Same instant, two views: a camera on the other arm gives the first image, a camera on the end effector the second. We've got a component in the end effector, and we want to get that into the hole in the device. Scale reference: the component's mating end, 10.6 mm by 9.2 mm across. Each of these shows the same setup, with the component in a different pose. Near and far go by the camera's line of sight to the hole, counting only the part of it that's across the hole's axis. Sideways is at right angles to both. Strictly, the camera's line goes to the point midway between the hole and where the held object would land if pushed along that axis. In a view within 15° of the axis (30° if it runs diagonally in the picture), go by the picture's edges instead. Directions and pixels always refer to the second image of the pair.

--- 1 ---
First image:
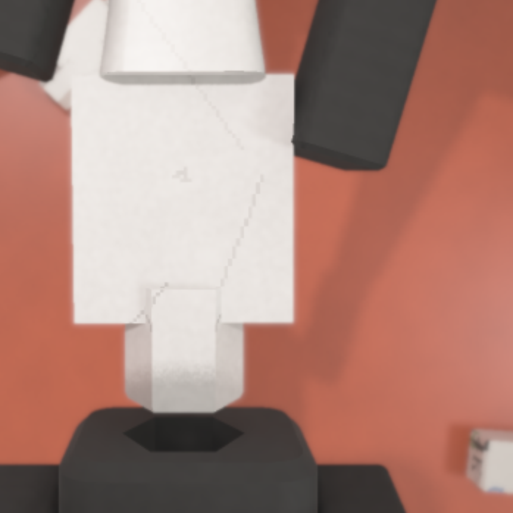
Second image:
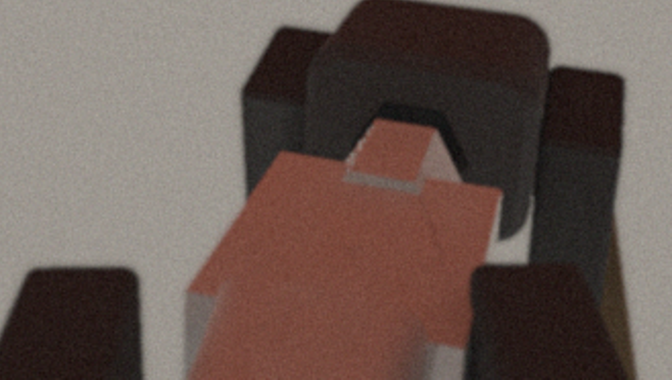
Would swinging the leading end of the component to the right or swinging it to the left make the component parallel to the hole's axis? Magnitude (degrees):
0 deg
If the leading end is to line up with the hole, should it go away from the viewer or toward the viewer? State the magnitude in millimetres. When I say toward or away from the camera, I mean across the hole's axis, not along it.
0 mm
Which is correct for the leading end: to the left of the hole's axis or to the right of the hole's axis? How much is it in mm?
0 mm

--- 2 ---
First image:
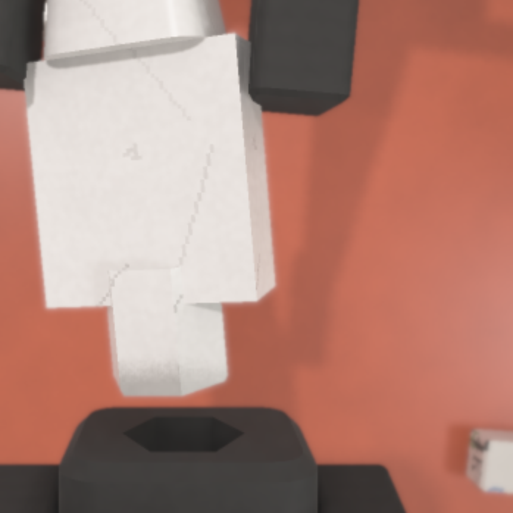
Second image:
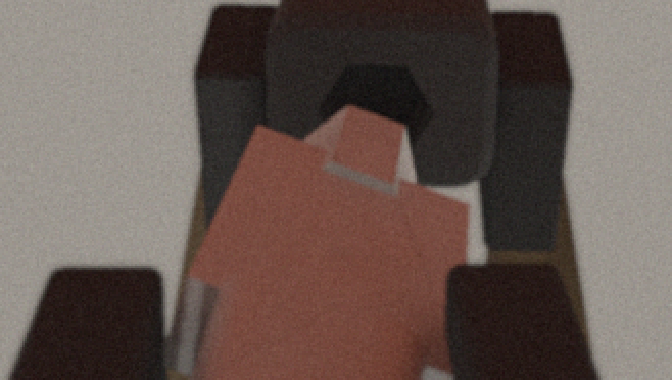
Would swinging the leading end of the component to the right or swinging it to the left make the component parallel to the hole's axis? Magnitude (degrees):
Left, 5 deg
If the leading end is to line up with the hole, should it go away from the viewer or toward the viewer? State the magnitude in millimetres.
Toward, 2 mm
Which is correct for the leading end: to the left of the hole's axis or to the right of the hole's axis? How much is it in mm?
Left, 1 mm

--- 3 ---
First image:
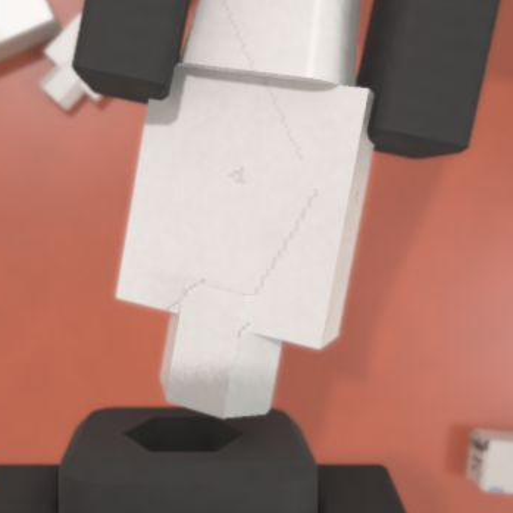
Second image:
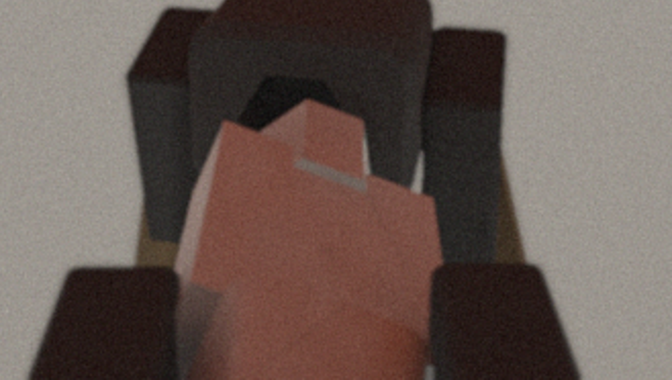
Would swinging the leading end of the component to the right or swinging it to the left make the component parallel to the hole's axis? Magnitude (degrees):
Right, 10 deg
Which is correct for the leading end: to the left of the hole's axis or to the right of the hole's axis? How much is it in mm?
Right, 3 mm

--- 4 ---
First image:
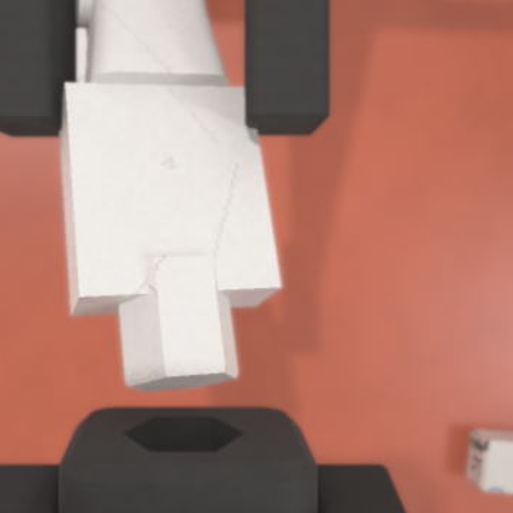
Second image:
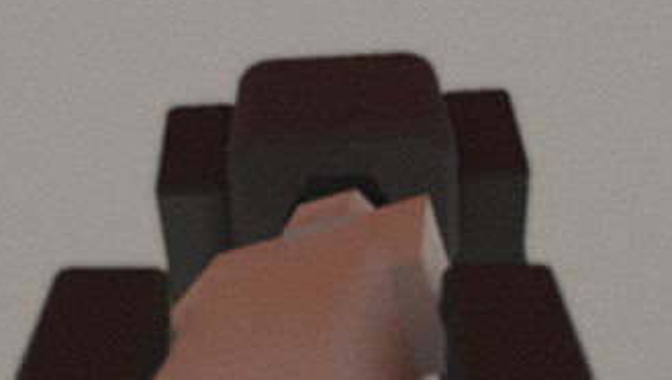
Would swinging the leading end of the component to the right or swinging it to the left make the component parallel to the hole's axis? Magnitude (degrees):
Left, 6 deg
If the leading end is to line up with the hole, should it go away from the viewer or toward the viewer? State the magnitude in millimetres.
0 mm
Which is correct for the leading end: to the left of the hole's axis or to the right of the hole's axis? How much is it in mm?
0 mm

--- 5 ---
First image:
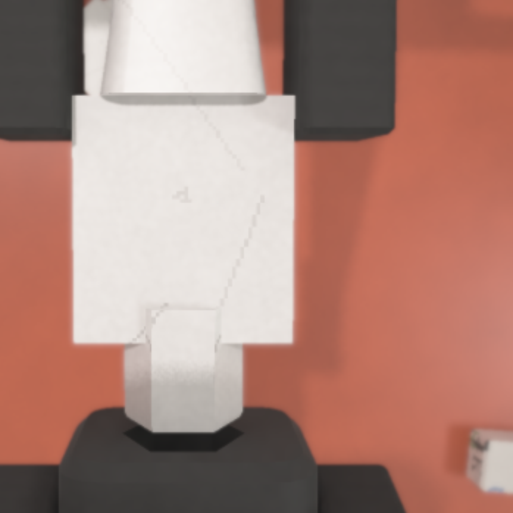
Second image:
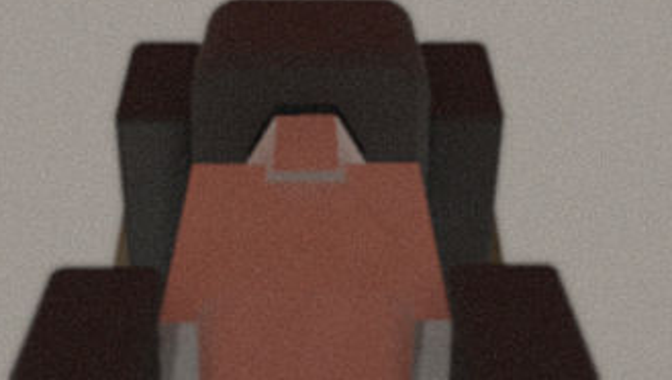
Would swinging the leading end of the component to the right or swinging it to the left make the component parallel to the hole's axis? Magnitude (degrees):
0 deg
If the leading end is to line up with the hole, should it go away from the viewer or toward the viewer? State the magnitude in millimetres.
0 mm
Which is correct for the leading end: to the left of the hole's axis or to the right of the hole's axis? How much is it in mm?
0 mm

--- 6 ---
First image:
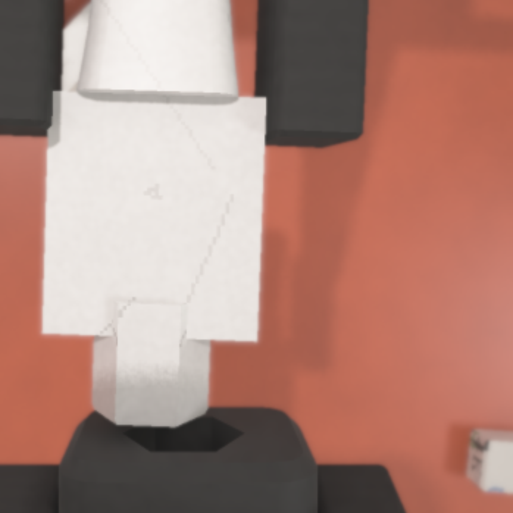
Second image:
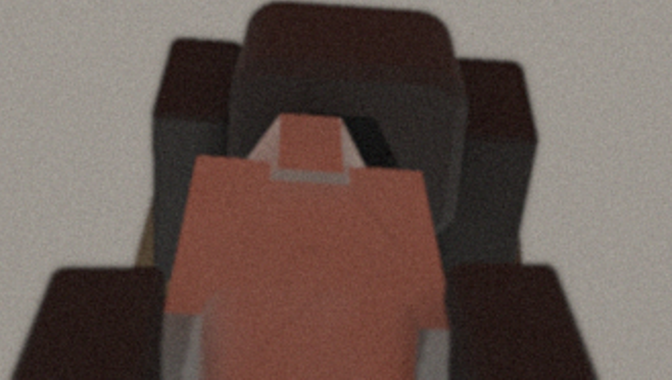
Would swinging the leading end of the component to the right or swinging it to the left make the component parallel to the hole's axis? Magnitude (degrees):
Right, 2 deg
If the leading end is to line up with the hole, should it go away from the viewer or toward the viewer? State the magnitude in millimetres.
Away, 1 mm
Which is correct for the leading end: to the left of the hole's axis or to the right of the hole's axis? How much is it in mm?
Left, 3 mm
